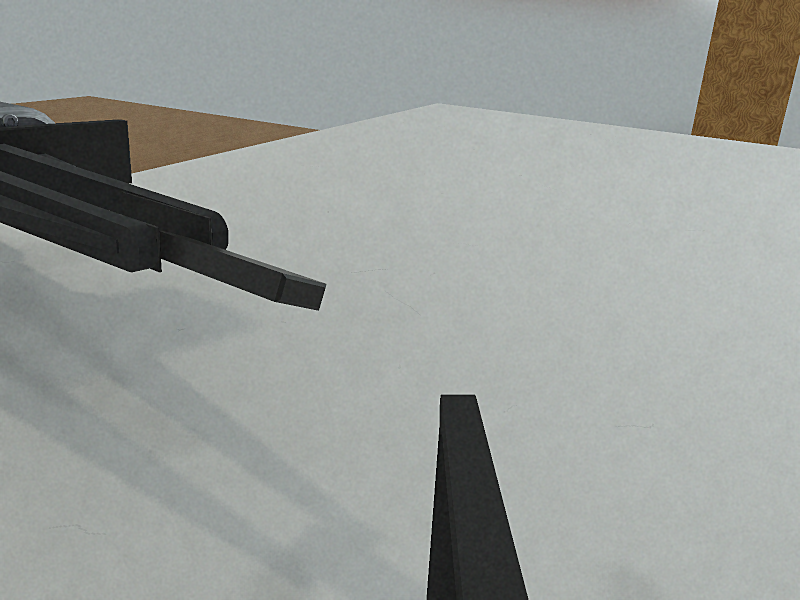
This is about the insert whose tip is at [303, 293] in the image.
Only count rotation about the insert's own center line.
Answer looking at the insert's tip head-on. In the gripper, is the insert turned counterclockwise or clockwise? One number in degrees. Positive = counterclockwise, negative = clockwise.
-22
